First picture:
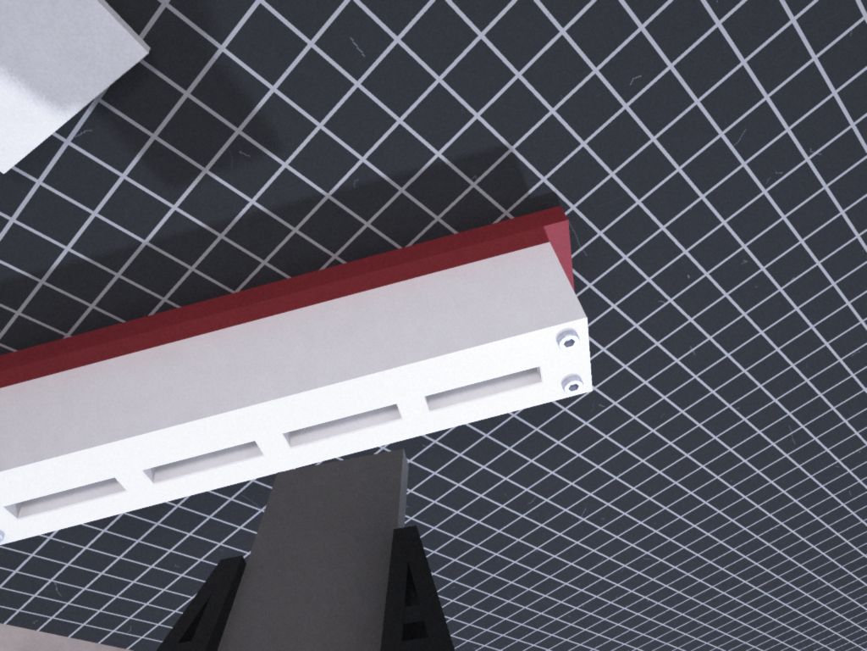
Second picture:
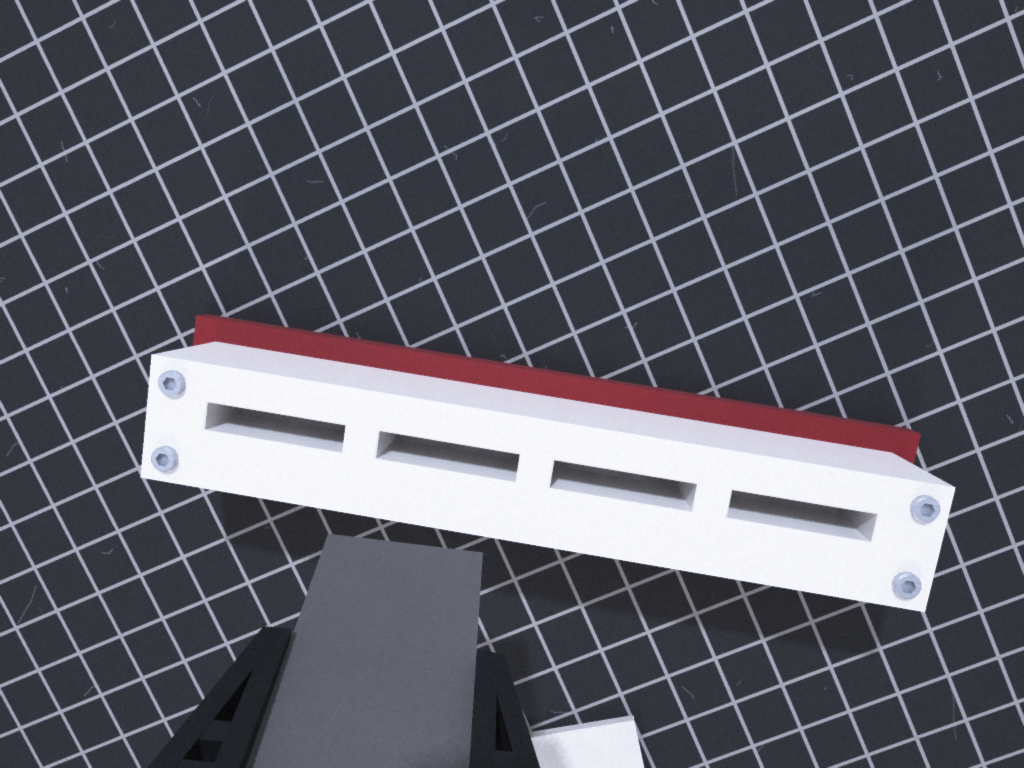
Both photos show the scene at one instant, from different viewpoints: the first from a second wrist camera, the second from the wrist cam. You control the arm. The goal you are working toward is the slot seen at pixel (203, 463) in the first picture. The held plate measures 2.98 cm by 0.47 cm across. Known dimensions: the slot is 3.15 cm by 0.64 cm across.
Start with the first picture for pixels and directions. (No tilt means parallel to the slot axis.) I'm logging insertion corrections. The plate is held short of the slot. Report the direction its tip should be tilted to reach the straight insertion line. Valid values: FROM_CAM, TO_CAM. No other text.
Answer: TO_CAM

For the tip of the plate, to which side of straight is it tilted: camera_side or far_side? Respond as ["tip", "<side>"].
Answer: ["tip", "far_side"]

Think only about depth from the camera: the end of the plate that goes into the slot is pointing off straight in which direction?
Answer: Away from the camera

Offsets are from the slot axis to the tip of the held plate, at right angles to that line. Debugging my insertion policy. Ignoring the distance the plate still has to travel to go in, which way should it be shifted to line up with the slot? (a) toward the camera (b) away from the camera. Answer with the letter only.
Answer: b

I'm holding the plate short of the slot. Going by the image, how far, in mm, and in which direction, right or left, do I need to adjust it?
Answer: 34 mm, left

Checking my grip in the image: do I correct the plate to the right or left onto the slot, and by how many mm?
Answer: Left, 34 mm

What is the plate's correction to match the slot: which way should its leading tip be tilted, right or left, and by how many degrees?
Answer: Left, 12 degrees

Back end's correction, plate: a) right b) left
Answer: a
